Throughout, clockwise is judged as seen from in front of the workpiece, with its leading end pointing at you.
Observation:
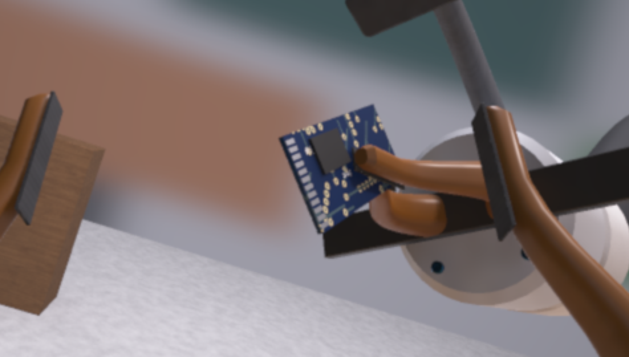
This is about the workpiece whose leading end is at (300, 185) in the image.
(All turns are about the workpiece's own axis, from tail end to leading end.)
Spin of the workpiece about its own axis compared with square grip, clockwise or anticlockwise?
Anticlockwise
